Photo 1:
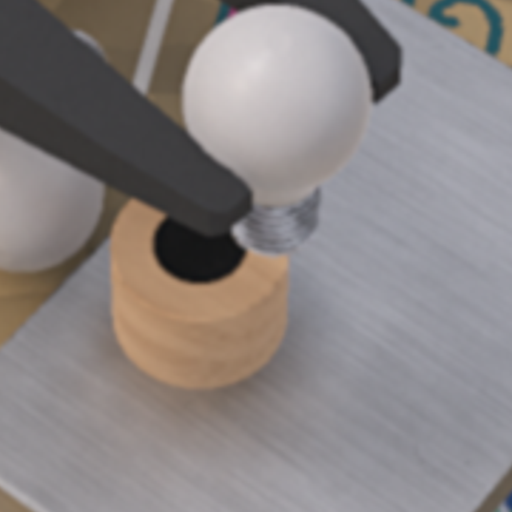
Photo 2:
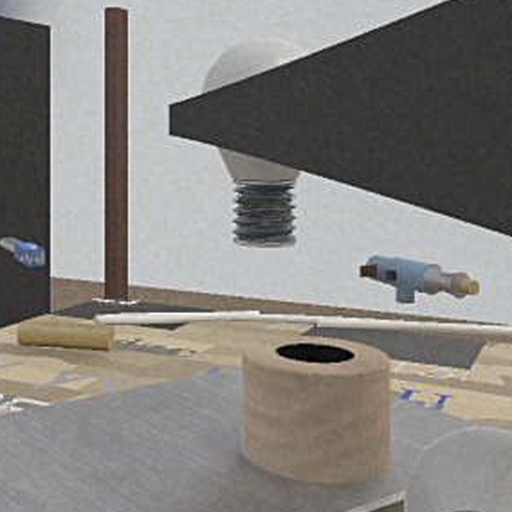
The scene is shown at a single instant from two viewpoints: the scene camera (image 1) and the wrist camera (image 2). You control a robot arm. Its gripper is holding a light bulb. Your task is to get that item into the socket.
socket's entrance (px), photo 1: [199, 244]
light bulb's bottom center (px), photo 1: [273, 221]
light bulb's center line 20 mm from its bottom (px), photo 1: [275, 143]
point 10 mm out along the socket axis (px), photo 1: [199, 207]
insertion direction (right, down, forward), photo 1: [0.00, 0.66, 0.75]
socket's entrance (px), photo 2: [314, 352]
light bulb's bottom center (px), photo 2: [264, 243]
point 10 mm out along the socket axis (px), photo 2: [314, 302]
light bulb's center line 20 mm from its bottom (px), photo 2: [264, 150]
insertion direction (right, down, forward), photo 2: [0.00, 1.00, 0.00]
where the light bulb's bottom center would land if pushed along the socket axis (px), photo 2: [264, 337]
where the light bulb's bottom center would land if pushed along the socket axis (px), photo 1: [271, 294]

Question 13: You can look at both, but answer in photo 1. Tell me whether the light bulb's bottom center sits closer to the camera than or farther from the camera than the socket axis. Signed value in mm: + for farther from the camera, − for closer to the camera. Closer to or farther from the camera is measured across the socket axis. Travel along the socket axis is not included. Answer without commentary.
-9.3

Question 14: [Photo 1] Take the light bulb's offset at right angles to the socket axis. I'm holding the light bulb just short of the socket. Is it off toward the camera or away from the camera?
It's off toward the camera.
